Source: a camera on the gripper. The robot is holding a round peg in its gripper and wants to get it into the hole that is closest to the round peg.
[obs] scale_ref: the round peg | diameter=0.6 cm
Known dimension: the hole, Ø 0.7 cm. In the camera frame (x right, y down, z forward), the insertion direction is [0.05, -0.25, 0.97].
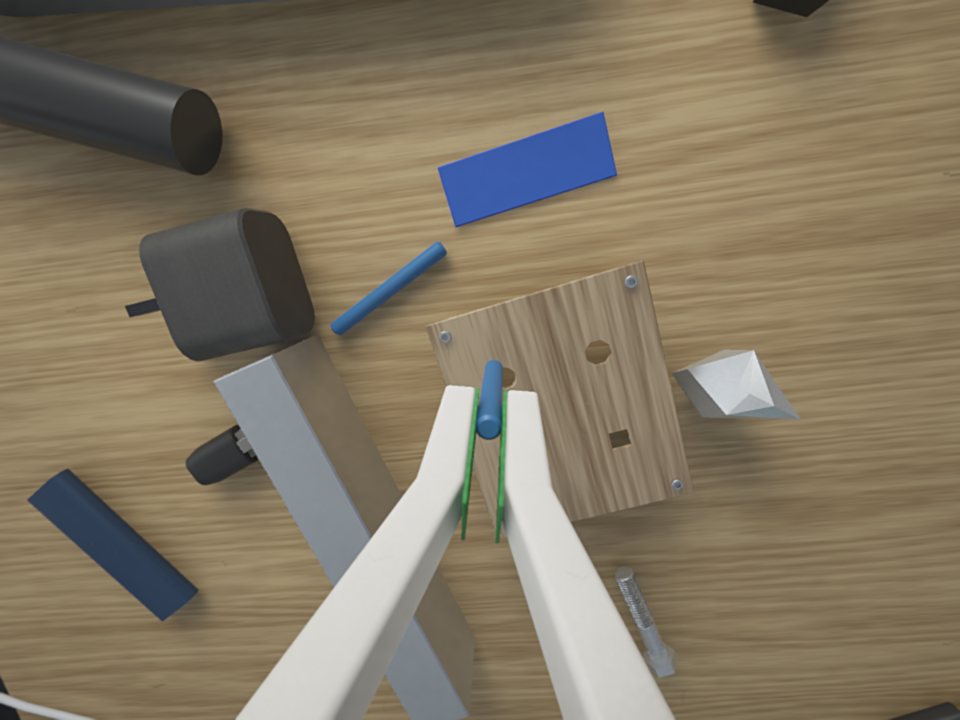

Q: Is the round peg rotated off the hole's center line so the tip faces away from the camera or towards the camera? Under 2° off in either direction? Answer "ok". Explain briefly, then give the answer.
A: If it were straight, the round peg would be seen about 15° from end-on
It's seen about 15° from end-on
Its tail end leans 15 - 15 = 0°
So: ok

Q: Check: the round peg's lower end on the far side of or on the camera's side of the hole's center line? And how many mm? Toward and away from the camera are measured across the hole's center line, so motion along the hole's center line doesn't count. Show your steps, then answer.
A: Tip at (493, 367), hole at (505, 378)
Gap along the axis ≈ 4.2 mm
Pushed straight in, it lands at (494, 364)
Its miss has a component of 14.0 px towards the camera
Scale that way ≈ 2.82 px/mm
Offset = 14.0 / 2.82 = 5.0 mm
So: camera's side, 5.0 mm

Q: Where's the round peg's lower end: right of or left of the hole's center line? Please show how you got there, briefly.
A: Tip at (493, 367), hole at (505, 378)
Gap along the axis ≈ 4.2 mm
Pushed straight in, it lands at (494, 364)
Its miss has a component of 11.2 px left
Scale that way ≈ 2.93 px/mm
Offset = 11.2 / 2.93 = 3.8 mm
So: left
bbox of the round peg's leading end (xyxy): [487, 361, 500, 374]
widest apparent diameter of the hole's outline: 20 px
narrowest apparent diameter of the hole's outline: 19 px
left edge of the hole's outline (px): (494, 378)
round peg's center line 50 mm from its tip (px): (488, 424)
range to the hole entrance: 15.6 cm
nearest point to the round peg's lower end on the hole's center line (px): (505, 382)
